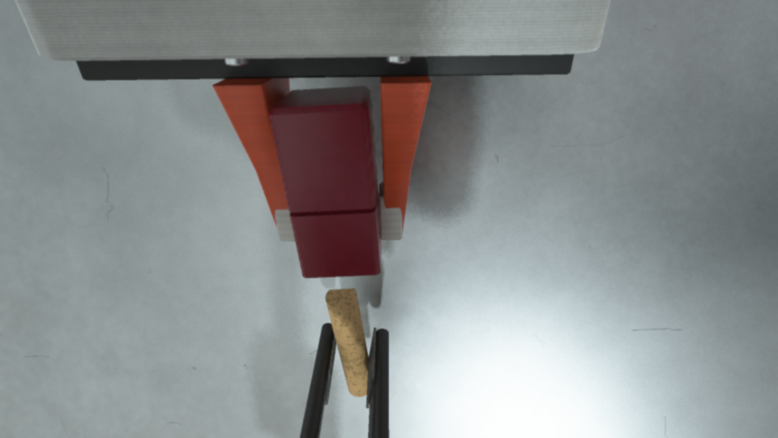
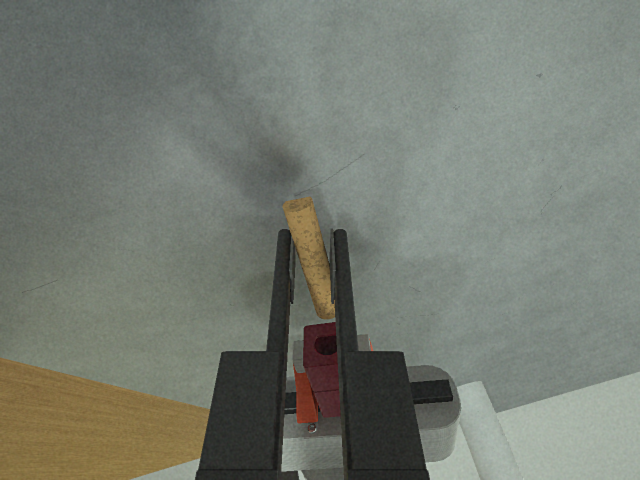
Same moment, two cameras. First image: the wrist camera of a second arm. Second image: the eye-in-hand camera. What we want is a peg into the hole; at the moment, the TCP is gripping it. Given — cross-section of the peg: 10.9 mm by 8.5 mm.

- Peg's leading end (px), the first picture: (341, 295)
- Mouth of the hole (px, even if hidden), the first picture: (345, 254)
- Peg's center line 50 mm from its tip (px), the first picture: (359, 379)
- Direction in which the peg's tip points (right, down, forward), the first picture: [-0.08, -0.82, -0.57]
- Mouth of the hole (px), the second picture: (327, 342)
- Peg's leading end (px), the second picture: (328, 310)
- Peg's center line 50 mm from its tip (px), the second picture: (300, 212)
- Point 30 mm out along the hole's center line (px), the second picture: (314, 299)
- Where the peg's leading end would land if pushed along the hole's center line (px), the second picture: (335, 336)
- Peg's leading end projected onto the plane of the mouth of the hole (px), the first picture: (334, 249)
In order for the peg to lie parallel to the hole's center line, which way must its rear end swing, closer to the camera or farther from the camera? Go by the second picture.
Closer
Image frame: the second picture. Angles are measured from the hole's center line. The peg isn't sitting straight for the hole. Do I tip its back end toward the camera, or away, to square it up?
Toward
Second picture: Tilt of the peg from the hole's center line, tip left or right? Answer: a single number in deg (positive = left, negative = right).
-0.7
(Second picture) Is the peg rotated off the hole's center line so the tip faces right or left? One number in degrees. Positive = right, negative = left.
0.7
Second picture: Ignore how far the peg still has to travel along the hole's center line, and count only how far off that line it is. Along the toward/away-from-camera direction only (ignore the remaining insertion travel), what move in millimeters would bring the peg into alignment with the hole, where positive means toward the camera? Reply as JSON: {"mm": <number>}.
{"mm": 2.1}
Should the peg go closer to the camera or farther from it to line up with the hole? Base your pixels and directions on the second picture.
Closer
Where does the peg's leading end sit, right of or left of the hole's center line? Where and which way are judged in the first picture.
Left
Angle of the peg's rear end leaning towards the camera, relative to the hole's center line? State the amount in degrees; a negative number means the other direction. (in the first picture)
-4.6
